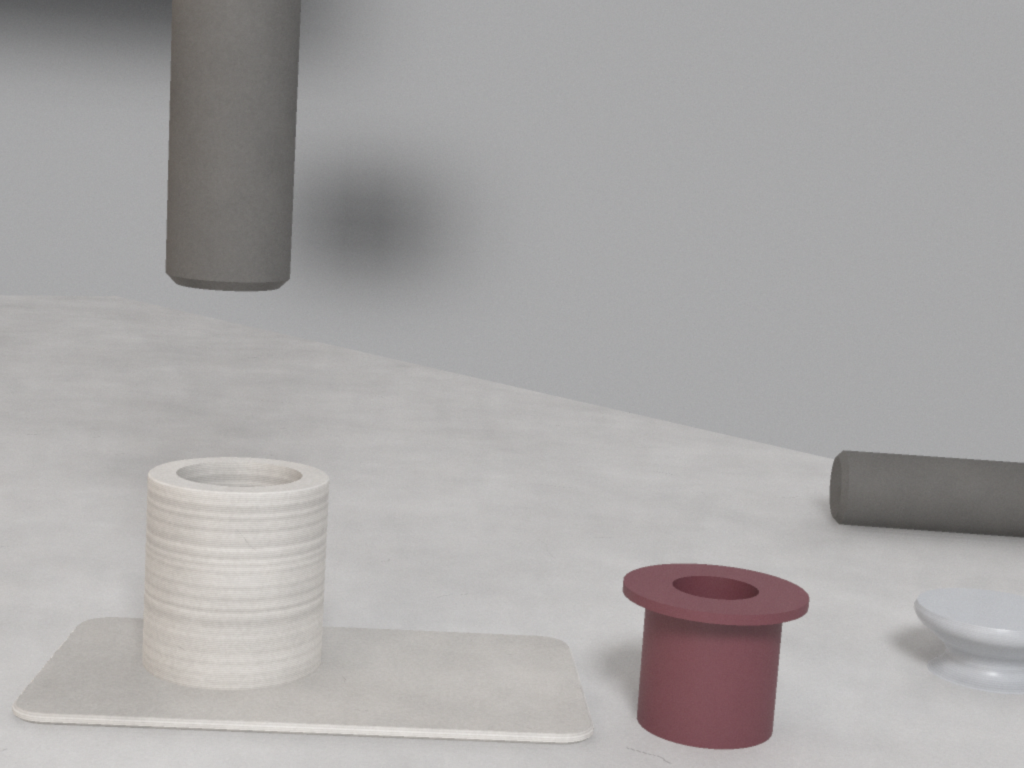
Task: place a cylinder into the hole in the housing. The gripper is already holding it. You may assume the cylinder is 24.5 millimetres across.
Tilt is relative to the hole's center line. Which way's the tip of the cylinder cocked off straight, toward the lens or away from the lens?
Away

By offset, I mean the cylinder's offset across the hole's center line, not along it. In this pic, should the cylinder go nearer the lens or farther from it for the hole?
Nearer

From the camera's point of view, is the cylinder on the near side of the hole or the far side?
The far side.

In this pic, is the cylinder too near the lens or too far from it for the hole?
Too far

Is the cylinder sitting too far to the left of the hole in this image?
Yes

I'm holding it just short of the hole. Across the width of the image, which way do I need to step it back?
To the right.

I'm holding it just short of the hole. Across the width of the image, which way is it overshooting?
To the left.
